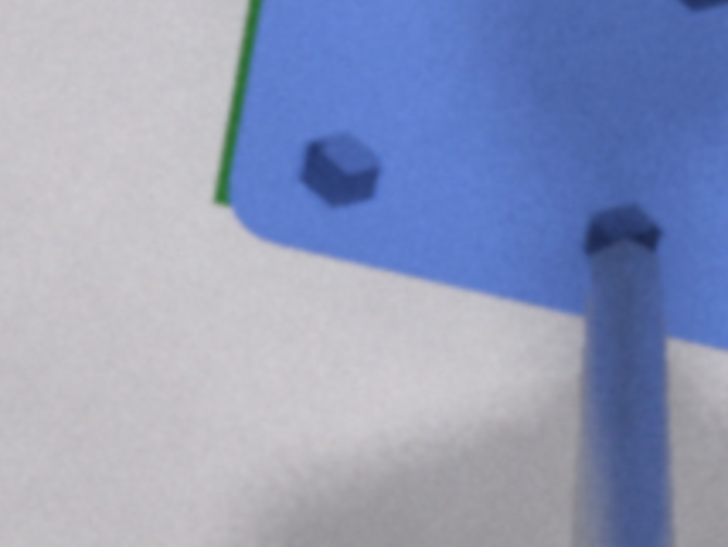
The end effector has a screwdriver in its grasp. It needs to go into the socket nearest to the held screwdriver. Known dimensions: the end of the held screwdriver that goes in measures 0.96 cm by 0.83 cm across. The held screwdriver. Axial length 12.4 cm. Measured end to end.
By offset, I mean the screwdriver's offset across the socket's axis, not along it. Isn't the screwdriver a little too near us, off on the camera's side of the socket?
No
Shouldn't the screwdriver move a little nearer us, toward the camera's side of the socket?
Yes
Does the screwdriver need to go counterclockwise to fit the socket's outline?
No
